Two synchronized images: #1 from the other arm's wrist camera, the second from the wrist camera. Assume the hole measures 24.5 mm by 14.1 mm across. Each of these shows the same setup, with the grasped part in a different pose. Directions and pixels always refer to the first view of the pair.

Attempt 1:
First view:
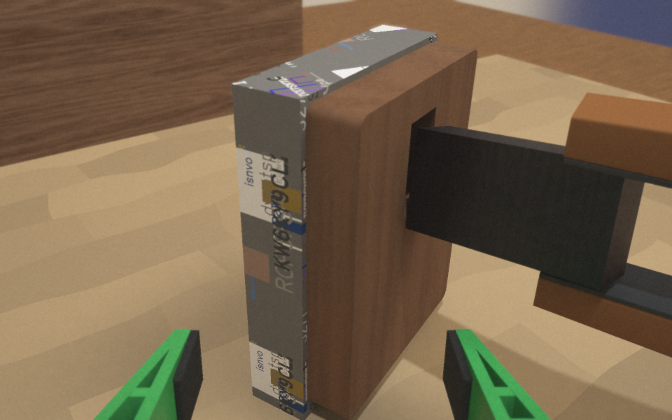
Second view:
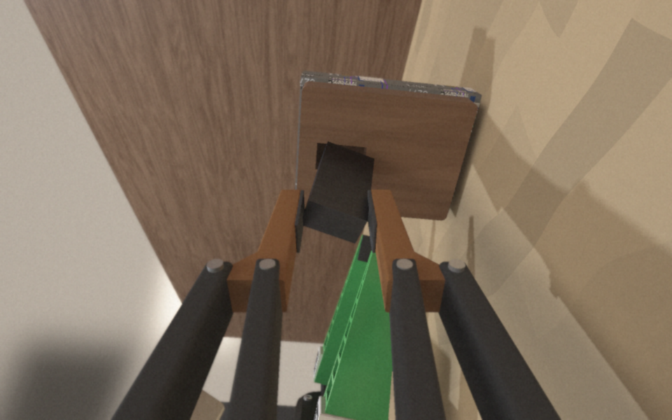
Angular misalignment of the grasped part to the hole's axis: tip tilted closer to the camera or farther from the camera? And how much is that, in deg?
Farther, 13°
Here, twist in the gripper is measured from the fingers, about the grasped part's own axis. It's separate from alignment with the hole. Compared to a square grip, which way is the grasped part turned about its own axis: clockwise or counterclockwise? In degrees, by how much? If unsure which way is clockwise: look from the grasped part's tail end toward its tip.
Clockwise, 19°
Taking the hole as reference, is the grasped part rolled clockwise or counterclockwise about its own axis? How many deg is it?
Clockwise, 14°
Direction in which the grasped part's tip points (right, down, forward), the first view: [-0.73, -0.24, 0.64]

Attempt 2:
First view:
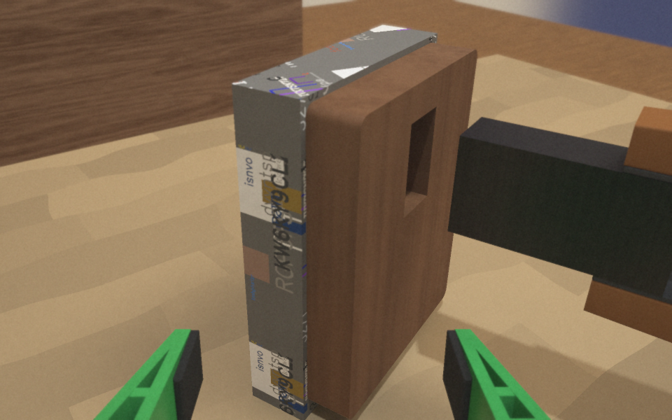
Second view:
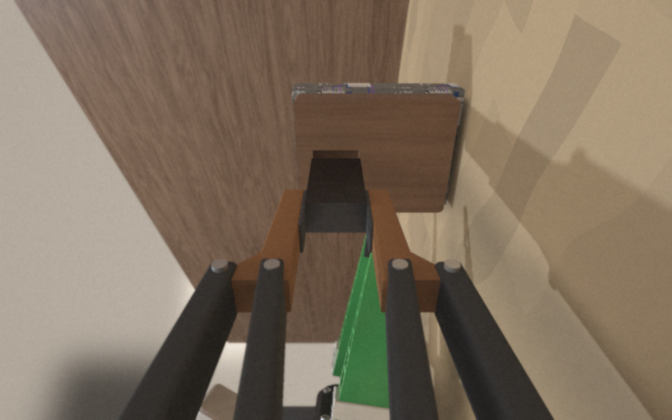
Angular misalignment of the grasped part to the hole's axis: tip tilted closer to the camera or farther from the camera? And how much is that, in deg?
0°
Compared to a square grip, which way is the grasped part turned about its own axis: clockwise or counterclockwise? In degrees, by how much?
0°
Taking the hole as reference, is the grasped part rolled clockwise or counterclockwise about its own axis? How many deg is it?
0°
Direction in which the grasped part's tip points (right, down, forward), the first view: [-0.85, -0.27, 0.45]

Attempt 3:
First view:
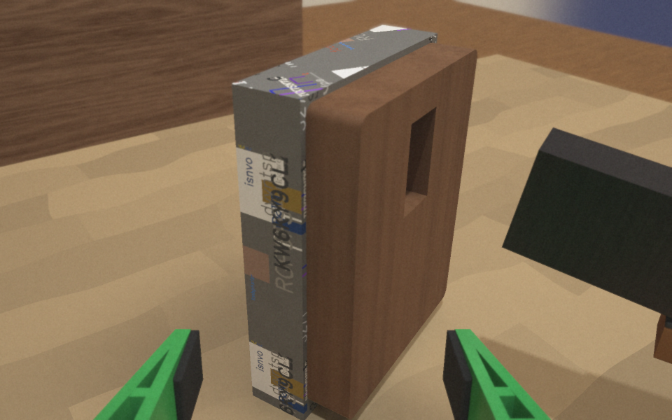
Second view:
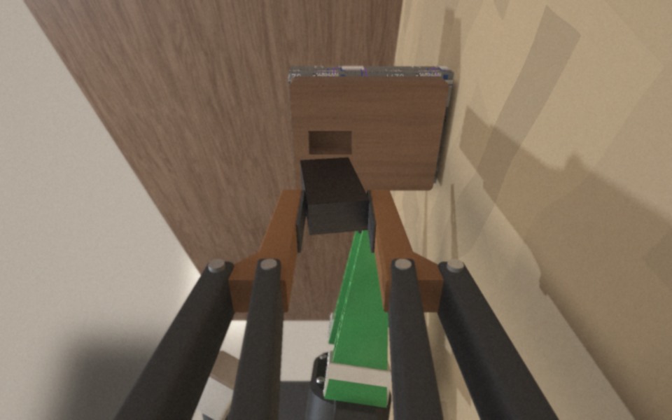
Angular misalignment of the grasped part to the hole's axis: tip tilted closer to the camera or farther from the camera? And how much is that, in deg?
Closer, 6°
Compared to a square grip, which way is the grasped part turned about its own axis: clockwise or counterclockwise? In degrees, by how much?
0°
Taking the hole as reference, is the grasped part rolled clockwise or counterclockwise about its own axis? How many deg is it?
0°
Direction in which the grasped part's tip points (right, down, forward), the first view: [-0.86, -0.38, 0.33]
